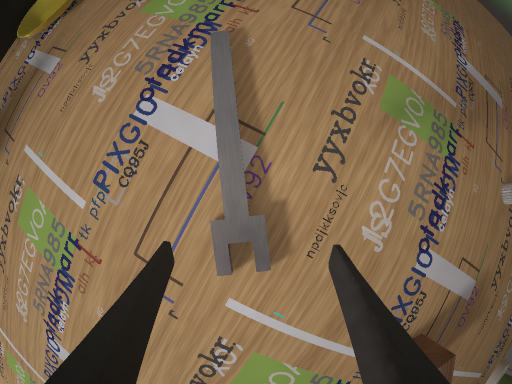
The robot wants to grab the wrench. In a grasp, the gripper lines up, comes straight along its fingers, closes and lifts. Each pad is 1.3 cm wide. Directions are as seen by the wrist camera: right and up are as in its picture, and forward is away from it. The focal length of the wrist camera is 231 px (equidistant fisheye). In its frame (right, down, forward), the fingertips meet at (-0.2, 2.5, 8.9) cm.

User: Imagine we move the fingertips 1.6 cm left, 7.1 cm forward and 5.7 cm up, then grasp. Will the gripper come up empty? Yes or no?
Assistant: Yes

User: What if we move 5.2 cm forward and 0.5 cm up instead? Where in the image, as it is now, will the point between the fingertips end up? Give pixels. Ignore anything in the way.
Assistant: (253, 224)

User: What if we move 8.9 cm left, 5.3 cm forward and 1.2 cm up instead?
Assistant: (124, 211)
